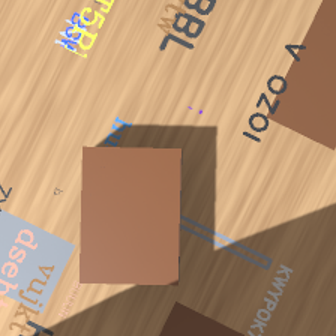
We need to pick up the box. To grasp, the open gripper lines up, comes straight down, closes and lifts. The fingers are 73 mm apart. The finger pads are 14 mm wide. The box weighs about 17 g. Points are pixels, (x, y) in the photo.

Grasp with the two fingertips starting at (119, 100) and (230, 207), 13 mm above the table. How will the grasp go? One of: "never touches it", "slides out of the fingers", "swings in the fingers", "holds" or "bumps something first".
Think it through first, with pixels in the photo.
Way in: clear.
The fingers overlap it by 10 mm from their tips.
They meet a corner or a slope.
That's too steep for friction to hold.
Answer: slides out of the fingers
